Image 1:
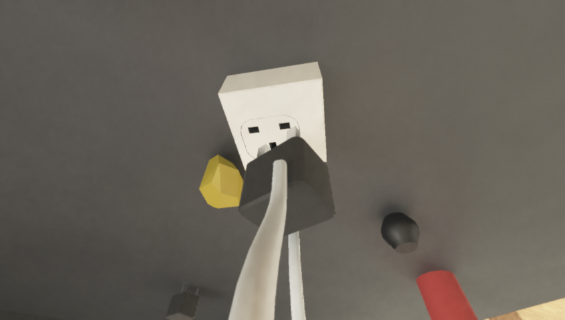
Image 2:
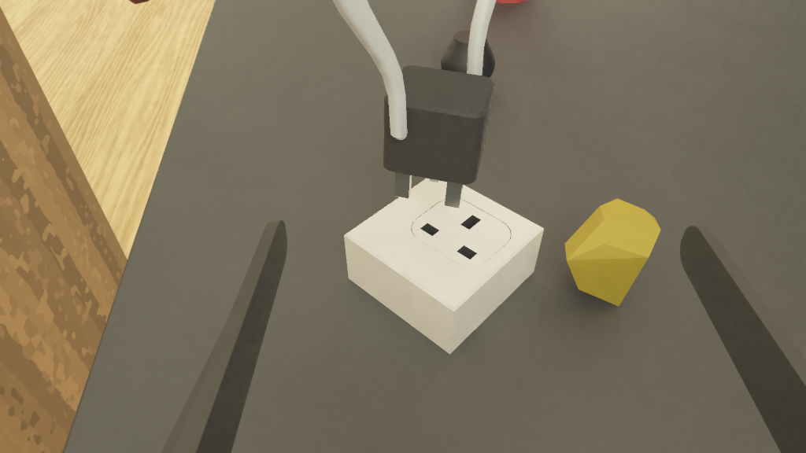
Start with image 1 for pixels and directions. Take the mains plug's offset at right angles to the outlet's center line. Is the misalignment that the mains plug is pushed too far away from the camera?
No
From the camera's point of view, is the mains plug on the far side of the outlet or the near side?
The near side
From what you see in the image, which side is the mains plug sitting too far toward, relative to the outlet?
The right
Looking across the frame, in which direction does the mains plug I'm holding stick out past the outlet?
To the right.
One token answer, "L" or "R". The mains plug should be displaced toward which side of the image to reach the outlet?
L
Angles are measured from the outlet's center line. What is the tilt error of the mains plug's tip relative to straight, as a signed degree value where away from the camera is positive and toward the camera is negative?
-3°
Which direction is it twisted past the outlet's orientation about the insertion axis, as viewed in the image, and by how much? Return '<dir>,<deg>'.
counterclockwise,28
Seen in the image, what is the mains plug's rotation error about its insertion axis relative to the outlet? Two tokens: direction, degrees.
anticlockwise 28
